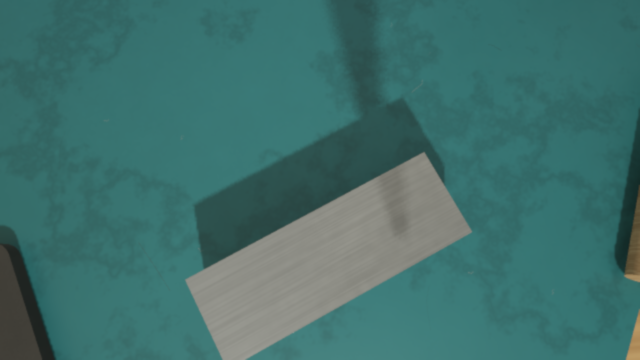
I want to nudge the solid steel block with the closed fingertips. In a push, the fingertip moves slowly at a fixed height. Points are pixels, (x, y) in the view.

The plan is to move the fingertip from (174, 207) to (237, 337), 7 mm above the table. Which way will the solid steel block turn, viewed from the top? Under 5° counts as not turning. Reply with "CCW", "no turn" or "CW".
CCW
